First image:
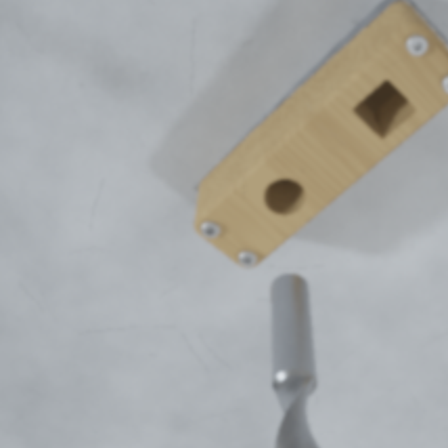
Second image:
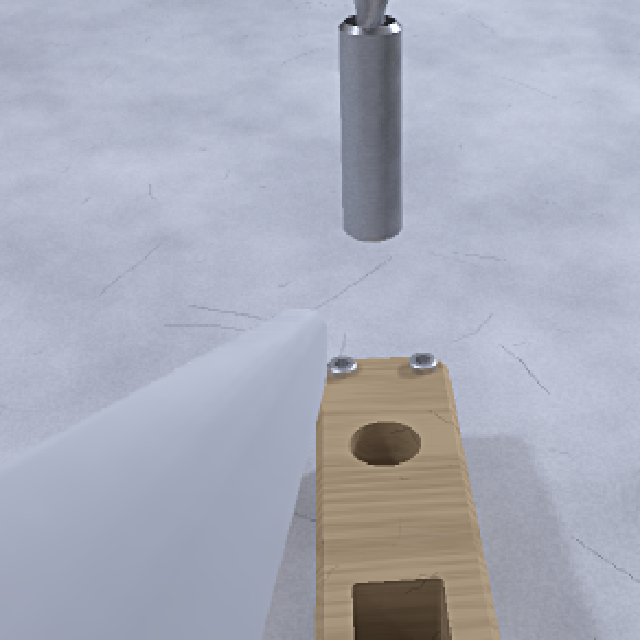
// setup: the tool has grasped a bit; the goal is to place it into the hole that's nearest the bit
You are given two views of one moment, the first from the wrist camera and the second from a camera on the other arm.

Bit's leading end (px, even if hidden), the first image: (289, 286)
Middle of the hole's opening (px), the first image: (284, 197)
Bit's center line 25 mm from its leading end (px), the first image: (293, 349)
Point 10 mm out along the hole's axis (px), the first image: (285, 213)
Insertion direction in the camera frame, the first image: [-0.04, -0.59, 0.80]
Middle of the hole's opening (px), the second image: (385, 443)
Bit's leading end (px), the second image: (373, 231)
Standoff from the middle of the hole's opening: 43.2 mm
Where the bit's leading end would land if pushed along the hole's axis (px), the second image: (375, 438)
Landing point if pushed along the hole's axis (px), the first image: (284, 203)
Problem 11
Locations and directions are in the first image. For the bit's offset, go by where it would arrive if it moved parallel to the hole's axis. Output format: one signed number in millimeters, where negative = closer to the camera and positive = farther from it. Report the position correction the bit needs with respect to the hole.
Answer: -2.3
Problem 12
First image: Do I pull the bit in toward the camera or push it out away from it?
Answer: Pull it in toward the camera, 2.3 mm.
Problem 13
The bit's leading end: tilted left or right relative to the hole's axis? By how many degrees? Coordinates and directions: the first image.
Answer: 0°
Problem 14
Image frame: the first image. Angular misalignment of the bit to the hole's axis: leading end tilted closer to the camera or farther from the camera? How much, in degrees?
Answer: 0°
